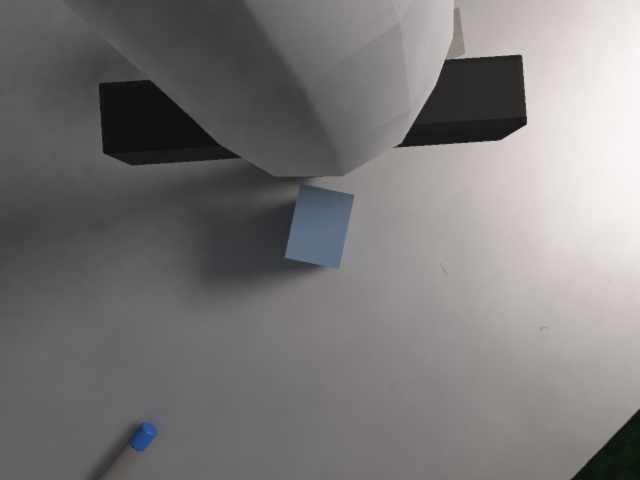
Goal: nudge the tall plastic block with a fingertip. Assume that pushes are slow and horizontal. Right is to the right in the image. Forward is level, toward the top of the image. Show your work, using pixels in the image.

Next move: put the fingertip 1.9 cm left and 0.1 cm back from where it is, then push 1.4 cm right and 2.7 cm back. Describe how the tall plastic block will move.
Center of mass: [319, 228]
Path: [283, 159] to [306, 203]
The line of the push goes through the center of mass.
That leaves almost no lever to turn it.
Answer: It slides along with almost no turn.
